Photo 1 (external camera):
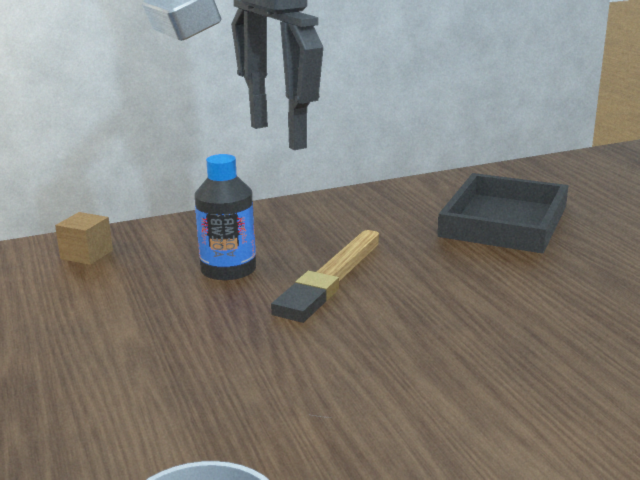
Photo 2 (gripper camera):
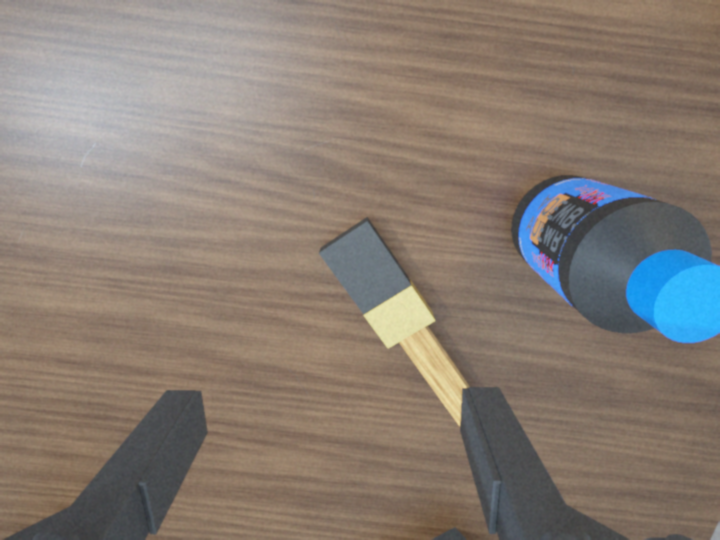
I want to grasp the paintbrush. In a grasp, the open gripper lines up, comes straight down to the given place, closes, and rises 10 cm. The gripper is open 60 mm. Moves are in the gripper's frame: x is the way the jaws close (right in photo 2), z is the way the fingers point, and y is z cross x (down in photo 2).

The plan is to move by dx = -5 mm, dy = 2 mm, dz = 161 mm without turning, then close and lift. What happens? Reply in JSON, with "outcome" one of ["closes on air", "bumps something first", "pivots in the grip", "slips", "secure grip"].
{"outcome": "slips"}

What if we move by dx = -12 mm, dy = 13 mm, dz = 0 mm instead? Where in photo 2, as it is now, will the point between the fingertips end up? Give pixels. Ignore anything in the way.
[286, 455]

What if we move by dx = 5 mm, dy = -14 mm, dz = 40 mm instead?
[356, 293]

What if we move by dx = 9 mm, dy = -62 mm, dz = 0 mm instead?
[366, 131]

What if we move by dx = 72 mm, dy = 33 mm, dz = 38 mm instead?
[561, 421]

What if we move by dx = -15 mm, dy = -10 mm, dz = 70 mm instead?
[306, 273]

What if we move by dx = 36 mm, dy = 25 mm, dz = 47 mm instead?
[448, 387]

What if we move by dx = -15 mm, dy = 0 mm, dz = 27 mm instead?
[286, 353]

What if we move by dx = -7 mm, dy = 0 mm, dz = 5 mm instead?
[305, 396]
